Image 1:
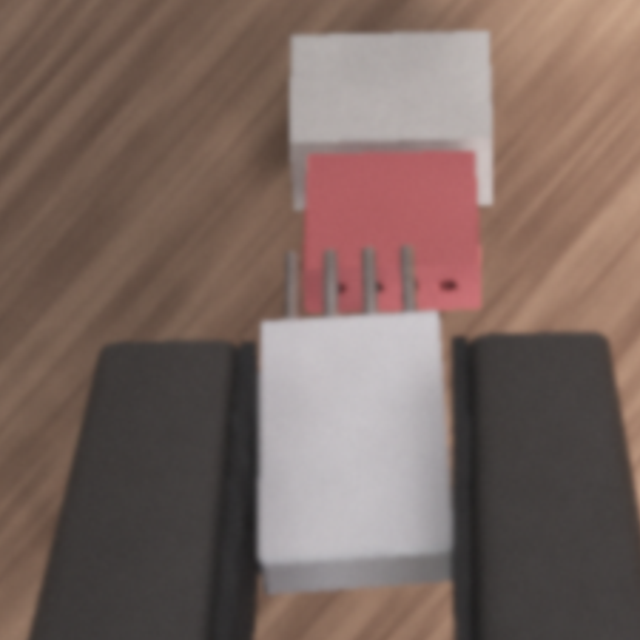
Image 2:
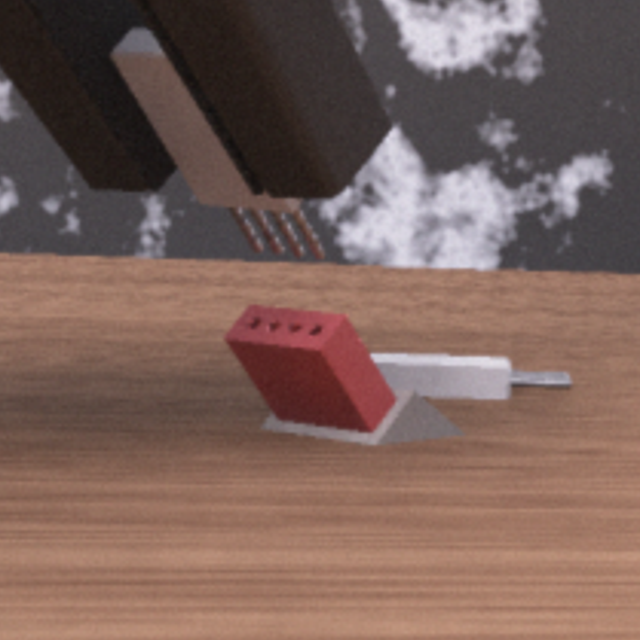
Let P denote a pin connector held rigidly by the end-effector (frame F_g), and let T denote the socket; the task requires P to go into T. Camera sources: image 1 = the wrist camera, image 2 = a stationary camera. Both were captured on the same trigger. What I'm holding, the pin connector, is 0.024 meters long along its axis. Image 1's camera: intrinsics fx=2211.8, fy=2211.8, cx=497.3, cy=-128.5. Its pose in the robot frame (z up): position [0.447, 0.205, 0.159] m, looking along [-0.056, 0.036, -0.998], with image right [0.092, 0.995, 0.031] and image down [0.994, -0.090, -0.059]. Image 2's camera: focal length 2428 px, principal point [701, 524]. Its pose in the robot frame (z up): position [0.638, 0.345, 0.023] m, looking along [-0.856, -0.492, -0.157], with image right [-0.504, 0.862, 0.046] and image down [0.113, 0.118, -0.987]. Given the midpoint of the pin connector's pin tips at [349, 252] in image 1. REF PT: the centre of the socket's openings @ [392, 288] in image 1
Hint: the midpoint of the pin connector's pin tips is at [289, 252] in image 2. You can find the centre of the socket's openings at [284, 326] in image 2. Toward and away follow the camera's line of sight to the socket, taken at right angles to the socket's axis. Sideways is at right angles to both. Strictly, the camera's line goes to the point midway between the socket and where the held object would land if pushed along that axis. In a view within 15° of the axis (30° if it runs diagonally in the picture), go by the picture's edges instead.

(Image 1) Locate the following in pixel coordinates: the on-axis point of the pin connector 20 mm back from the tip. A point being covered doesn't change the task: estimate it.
[356, 507]
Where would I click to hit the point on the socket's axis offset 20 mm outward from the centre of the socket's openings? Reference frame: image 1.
[392, 536]
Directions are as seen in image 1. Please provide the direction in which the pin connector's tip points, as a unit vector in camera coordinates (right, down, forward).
[-0.07, -0.62, 0.78]
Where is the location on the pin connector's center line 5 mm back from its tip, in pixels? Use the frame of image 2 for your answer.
[265, 211]
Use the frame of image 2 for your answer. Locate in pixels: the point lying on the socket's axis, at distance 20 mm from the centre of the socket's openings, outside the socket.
[178, 159]
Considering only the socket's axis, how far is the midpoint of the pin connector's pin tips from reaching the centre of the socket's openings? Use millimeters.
2.7 mm
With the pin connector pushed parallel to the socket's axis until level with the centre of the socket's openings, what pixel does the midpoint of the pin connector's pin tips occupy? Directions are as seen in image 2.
[302, 273]
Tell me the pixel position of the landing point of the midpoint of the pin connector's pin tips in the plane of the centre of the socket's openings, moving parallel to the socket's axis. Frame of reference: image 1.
[349, 222]
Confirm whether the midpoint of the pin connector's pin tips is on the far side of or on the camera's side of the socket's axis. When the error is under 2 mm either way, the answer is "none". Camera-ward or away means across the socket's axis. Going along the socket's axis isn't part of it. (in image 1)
Camera's side
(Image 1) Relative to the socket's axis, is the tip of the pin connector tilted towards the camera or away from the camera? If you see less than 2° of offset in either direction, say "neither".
neither
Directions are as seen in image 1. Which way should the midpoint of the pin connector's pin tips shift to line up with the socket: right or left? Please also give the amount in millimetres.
Right, 2.9 mm
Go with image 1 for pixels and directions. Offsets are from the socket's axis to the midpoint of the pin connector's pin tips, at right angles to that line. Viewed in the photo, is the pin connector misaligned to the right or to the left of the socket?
Left
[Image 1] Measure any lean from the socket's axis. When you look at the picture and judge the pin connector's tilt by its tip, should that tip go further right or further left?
The tip should go further right.
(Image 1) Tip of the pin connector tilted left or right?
Left
